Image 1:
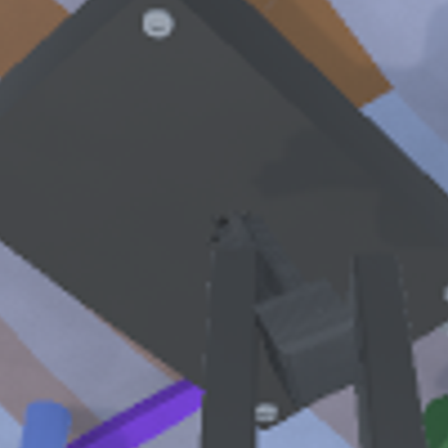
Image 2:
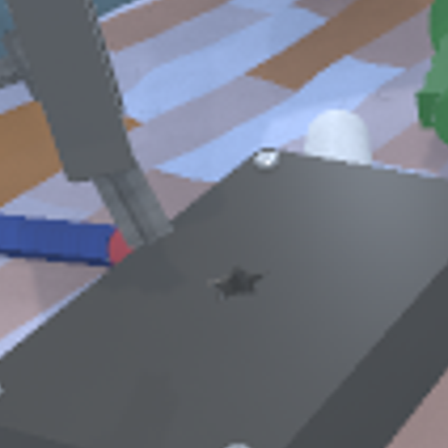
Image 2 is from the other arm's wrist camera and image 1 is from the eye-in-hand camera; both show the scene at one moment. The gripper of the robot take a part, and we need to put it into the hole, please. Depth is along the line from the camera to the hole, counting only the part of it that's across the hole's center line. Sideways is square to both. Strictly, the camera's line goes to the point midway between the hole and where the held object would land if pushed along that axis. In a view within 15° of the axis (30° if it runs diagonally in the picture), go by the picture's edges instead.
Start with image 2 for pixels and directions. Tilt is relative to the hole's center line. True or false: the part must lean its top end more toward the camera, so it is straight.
True
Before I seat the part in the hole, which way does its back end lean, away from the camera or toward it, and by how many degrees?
Away from the camera, by 18 degrees.
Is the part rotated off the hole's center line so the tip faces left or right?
Right
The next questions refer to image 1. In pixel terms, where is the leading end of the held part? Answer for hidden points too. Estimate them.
[238, 230]
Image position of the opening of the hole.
[235, 234]
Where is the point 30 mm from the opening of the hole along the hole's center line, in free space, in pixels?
[230, 348]
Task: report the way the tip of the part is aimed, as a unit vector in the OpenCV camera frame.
[-0.30, -0.26, 0.92]
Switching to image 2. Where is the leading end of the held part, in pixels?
[152, 238]
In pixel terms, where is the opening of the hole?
[237, 282]
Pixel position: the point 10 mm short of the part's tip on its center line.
[126, 189]
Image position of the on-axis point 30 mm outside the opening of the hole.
[200, 146]
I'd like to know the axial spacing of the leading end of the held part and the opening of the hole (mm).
13.7 mm
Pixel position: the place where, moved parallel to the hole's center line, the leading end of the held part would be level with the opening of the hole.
[171, 298]
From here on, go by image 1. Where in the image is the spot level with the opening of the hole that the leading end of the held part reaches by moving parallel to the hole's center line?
[240, 182]
